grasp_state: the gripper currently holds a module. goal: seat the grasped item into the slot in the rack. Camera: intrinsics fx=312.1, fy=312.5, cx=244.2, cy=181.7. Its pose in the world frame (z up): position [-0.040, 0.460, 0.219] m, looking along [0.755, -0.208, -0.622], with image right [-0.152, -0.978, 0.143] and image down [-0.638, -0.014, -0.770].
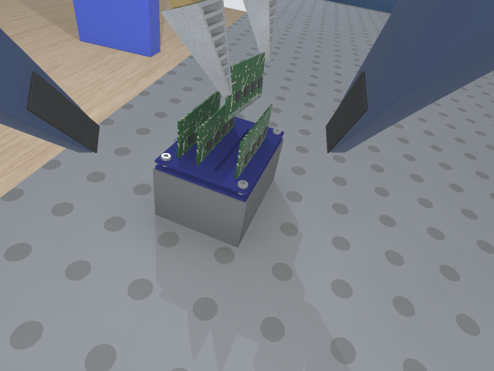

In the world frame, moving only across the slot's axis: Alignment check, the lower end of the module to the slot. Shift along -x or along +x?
-x

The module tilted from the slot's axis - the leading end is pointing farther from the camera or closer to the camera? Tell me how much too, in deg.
7° closer

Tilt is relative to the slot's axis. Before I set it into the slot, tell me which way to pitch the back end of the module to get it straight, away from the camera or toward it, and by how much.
Toward the camera by 7°

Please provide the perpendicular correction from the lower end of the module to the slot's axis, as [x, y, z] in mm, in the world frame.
[-12.7, 6.6, 0.0]

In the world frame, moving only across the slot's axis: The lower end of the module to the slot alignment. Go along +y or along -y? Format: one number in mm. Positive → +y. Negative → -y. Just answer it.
+6.6

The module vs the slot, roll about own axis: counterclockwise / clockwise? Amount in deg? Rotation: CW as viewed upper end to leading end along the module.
3° clockwise

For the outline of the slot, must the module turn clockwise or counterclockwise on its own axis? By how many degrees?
3° counterclockwise

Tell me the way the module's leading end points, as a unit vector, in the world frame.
[-0.13, -0.07, -0.99]

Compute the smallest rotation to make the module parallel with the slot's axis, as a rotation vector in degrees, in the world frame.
[4, -8, 0]

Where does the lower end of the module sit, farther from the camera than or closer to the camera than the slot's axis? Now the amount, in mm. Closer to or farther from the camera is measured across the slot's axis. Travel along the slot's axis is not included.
13.8 mm farther

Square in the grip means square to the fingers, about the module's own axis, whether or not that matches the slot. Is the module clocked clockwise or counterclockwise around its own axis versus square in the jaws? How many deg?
1° counterclockwise

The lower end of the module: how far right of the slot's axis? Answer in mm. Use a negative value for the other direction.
+3.7

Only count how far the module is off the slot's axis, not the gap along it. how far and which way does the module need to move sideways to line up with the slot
3.7 mm left

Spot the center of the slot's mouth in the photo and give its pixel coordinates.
(234, 148)

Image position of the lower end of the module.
(245, 107)

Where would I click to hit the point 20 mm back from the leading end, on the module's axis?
(246, 80)

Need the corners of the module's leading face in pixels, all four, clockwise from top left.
(225, 121), (259, 96), (261, 97), (228, 121)

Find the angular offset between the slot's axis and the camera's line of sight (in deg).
57

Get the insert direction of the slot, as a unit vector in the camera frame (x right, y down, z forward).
[-0.14, 0.77, 0.62]

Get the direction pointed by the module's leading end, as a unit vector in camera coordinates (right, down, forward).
[-0.05, 0.85, 0.53]

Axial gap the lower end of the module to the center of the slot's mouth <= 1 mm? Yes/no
No

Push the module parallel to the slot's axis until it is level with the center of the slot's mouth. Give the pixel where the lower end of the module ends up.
(240, 139)

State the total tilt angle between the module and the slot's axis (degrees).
9
